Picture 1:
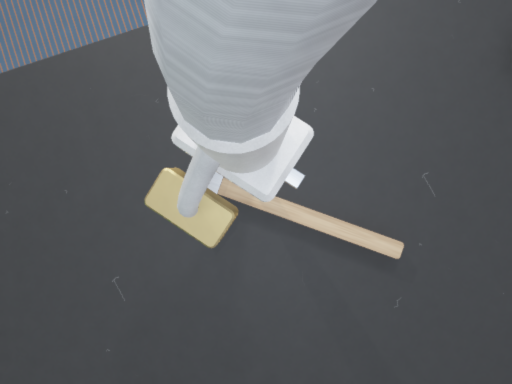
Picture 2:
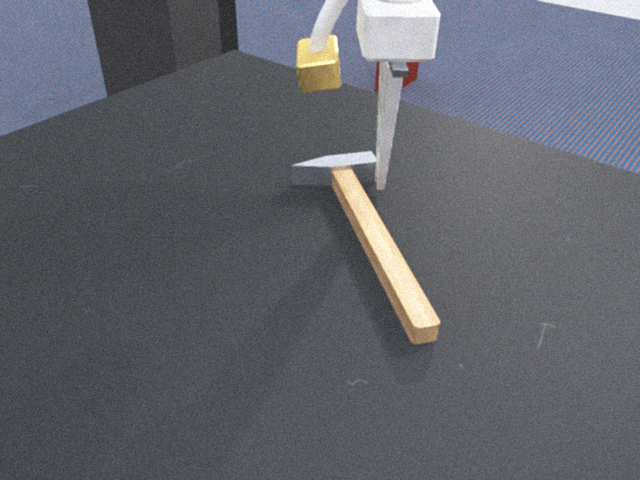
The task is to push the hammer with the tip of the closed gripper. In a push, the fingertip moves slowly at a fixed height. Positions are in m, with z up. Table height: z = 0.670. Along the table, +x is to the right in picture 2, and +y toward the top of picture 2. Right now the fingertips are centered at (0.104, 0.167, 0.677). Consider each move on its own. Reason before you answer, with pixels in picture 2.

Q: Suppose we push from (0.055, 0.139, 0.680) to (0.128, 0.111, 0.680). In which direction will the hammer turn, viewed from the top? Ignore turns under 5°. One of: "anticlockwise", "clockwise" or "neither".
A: Center of mass: (346, 178)
Path: (326, 198) to (413, 219)
Looking along the push, its line passes 0.040 m right of the center of mass.
Pushing on the right turns it counterclockwise.
Answer: anticlockwise

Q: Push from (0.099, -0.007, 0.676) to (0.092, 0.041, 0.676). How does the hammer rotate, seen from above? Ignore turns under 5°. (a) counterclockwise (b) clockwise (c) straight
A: Center of mass: (346, 178)
Path: (392, 321) to (377, 276)
The line of the push goes through the center of mass.
That leaves almost no lever to turn it.
Answer: c

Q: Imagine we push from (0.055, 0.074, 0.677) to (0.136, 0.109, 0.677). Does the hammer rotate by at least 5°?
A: Center of mass: (346, 178)
Path: (327, 246) to (423, 223)
Looking along the push, its line passes 0.085 m right of the center of mass.
Pushing on the right turns it counterclockwise.
Answer: Yes.

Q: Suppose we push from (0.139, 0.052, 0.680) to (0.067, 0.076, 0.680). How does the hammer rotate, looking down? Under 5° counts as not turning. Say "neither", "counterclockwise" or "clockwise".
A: Center of mass: (346, 178)
Path: (438, 262) to (343, 242)
Looking along the push, its line passes 0.095 m left of the center of mass.
Pushing on the left turns it clockwise.
Answer: clockwise

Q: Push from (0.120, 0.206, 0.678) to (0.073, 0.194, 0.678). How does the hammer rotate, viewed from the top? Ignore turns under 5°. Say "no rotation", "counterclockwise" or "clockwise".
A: Center of mass: (346, 178)
Path: (392, 164) to (344, 169)
Looking along the push, its line passes 0.019 m right of the center of mass.
Pushing on the right turns it counterclockwise.
Answer: counterclockwise

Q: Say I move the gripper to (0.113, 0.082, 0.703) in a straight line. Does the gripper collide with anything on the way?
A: Path of the gripper's tip: (379, 185) to (403, 215)
Height above the table: 0.007 m to 0.033 m
Nothing is in the way.
Answer: No.

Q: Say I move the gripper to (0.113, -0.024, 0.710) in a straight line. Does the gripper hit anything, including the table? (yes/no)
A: Path of the gripper's tip: (379, 185) to (422, 302)
Height above the table: 0.007 m to 0.040 m
Nothing is in the way.
Answer: no

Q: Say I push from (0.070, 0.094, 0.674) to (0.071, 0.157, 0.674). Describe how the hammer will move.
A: Center of mass: (346, 178)
Path: (344, 234) to (344, 194)
Looking along the push, its line passes 0.001 m left of the center of mass.
The fingertip meets that side 74° from head-on, so it slides along it, and the force ends up right of the center of mass.
That turns it counterclockwise.
Answer: It slides, and turns counterclockwise by about 15° (seen from above).
